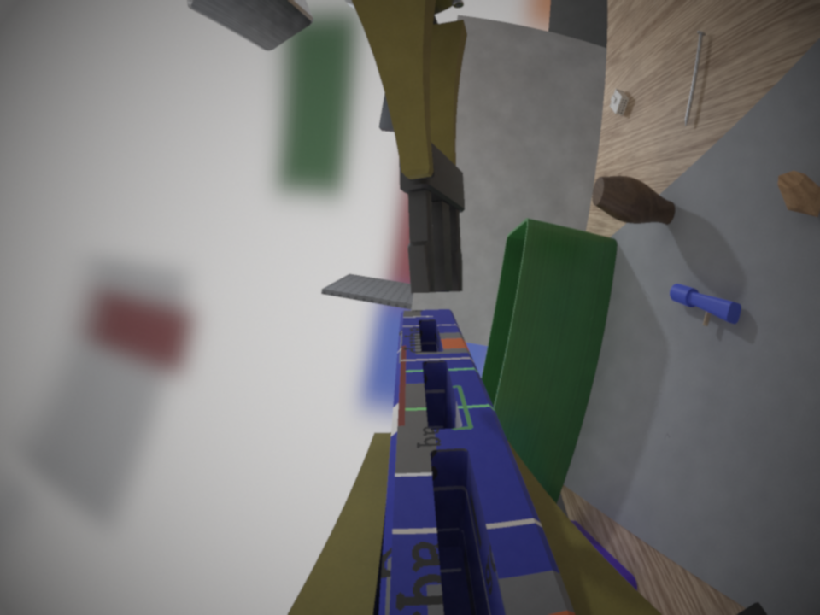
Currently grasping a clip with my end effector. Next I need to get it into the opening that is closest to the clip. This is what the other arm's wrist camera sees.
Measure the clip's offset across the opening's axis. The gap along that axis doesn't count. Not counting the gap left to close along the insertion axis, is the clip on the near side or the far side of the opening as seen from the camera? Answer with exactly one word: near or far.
near
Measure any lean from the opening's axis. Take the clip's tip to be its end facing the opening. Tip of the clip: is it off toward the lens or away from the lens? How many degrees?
Toward the lens, 12°
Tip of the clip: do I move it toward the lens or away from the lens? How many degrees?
Away from the lens, 12°
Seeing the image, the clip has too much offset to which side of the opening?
The right
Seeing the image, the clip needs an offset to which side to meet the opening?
The left
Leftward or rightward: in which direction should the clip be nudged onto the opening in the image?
Leftward
